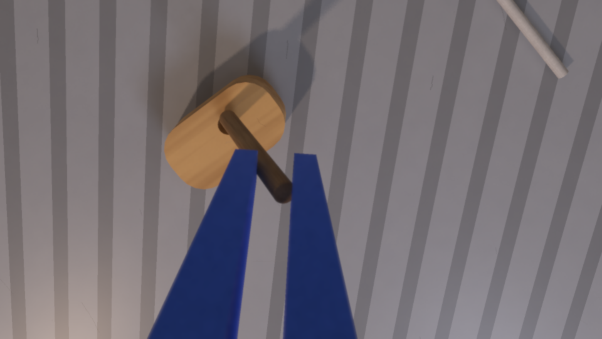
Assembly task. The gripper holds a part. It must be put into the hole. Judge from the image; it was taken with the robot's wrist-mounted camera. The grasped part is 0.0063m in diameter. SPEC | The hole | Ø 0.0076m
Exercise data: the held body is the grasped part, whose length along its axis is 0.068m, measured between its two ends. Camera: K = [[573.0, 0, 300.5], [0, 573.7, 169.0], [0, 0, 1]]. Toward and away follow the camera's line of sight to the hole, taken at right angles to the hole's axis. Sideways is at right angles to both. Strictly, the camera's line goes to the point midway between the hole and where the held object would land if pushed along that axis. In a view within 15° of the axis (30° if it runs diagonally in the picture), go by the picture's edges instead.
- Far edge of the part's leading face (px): (224, 125)
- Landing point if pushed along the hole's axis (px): (228, 117)
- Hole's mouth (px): (228, 124)
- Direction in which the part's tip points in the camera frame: [-0.33, -0.36, 0.87]
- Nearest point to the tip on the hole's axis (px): (227, 125)
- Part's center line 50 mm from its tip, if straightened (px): (206, 159)
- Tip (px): (227, 118)
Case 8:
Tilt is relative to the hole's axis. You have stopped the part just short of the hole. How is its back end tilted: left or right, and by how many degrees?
Right, 19°
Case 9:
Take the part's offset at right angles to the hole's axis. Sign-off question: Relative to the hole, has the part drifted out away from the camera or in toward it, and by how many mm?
In toward the camera, 2.5 mm
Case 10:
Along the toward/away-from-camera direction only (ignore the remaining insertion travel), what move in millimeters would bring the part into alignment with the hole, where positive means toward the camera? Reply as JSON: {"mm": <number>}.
{"mm": -2.5}
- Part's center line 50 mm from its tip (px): (265, 167)
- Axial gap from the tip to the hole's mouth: 1.1 mm
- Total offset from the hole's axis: 2.8 mm
